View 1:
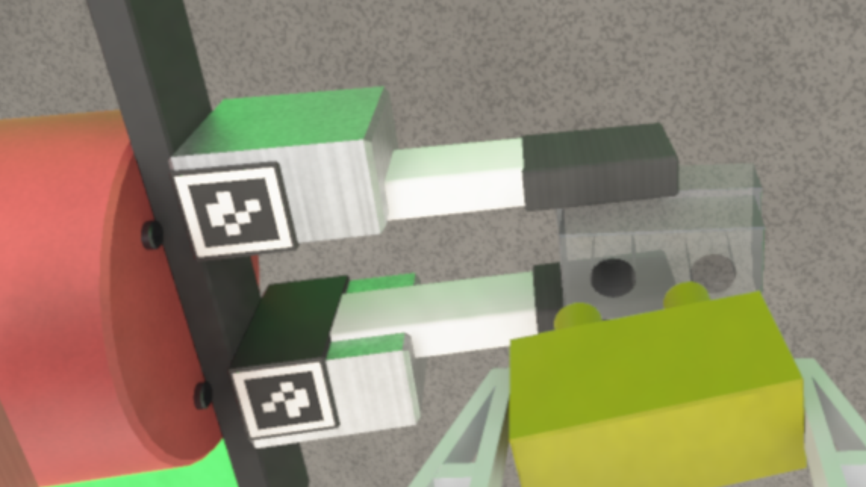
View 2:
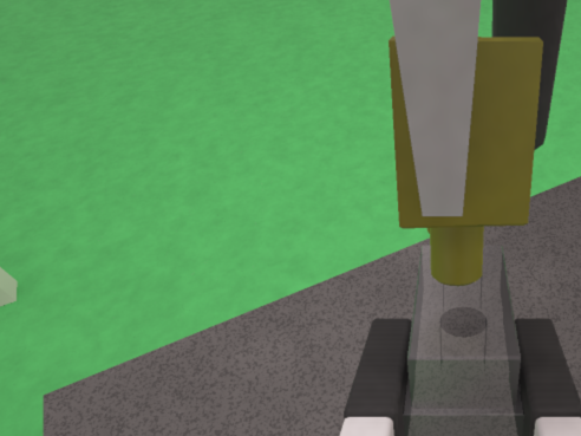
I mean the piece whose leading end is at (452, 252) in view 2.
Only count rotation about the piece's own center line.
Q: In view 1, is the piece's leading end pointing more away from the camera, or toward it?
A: Away
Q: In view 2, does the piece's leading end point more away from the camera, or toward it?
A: Away
